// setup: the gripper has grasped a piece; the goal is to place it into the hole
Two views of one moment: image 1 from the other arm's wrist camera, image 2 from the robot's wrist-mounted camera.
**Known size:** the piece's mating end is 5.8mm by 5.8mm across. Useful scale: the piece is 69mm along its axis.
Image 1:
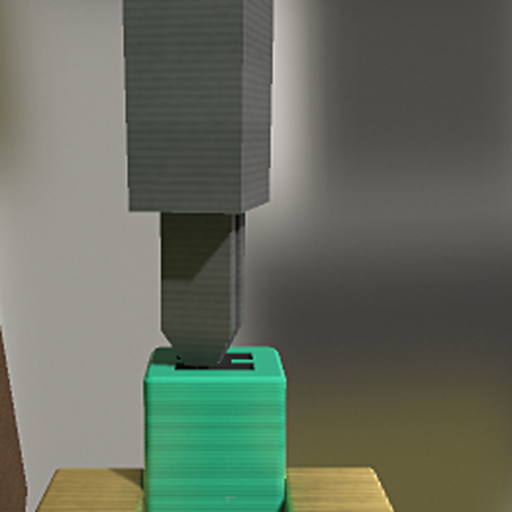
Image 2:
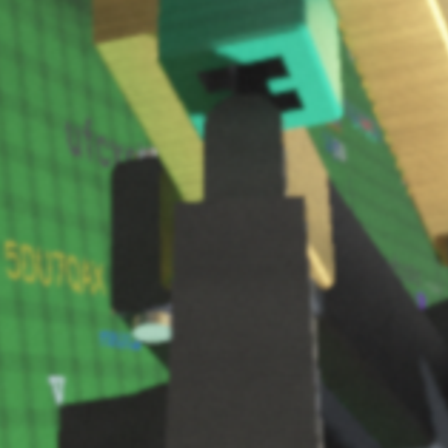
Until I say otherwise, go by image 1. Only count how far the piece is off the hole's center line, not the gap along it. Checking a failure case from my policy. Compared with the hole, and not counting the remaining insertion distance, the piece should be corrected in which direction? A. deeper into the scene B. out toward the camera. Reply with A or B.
A

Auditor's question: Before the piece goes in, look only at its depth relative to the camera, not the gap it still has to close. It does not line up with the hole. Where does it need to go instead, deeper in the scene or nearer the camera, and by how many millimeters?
Deeper in the scene, 1.4 mm

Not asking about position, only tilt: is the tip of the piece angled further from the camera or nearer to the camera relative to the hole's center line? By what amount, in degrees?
0°

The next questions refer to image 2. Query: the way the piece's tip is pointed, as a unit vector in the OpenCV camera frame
[-0.02, -0.85, 0.53]

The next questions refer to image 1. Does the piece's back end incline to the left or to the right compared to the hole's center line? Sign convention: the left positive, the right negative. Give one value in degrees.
0

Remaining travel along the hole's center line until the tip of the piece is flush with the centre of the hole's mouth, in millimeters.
0.1 mm

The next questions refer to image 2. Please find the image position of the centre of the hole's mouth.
(251, 91)

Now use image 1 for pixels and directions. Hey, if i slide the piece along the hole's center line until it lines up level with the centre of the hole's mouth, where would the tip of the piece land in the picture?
(203, 364)

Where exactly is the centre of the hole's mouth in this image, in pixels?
(214, 360)

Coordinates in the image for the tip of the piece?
(203, 362)

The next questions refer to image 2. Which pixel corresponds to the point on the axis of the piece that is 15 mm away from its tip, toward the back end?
(247, 272)

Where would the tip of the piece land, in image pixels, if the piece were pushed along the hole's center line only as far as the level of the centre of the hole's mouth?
(245, 104)

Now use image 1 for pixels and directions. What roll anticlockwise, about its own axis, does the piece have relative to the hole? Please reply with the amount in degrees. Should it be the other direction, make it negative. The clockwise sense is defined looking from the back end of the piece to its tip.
-13

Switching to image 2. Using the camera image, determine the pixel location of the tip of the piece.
(245, 106)

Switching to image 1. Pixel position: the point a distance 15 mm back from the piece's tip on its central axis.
(203, 184)

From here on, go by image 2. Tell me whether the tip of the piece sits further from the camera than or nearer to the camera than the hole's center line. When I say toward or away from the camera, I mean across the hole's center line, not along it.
Further

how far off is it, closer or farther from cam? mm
farther, 1.6 mm
